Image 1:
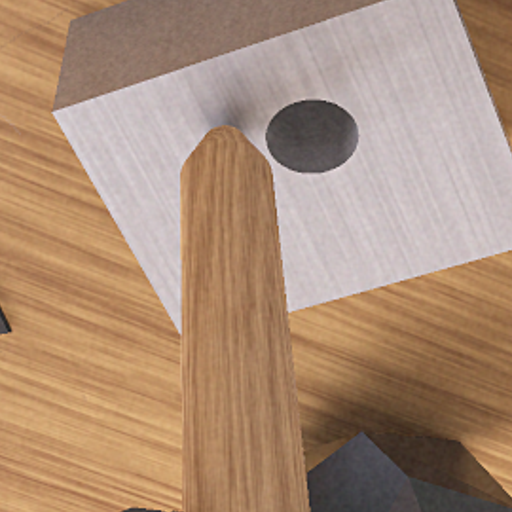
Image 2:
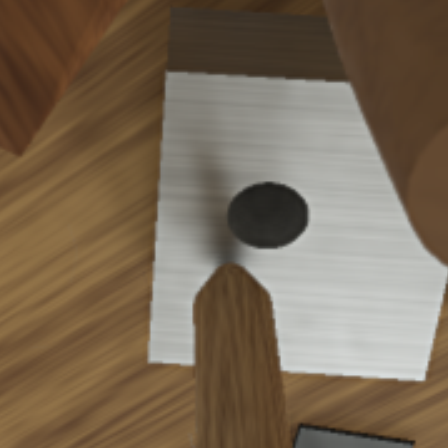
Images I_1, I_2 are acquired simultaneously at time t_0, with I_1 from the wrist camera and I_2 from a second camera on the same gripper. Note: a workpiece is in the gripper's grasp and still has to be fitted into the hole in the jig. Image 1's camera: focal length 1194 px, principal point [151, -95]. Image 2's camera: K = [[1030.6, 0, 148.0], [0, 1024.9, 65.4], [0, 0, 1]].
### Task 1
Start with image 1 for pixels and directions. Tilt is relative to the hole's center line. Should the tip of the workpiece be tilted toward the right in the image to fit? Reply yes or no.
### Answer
yes
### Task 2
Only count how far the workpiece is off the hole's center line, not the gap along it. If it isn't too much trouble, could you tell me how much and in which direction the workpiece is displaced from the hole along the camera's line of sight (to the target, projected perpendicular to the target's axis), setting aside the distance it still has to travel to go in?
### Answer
1.4 mm toward the camera
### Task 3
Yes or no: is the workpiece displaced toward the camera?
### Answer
Yes
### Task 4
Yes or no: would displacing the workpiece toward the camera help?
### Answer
No
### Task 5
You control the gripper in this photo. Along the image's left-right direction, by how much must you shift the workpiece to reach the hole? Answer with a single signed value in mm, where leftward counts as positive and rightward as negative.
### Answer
-12.9 mm
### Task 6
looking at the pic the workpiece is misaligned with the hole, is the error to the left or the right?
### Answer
to the left
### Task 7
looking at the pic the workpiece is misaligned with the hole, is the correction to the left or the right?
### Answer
to the right
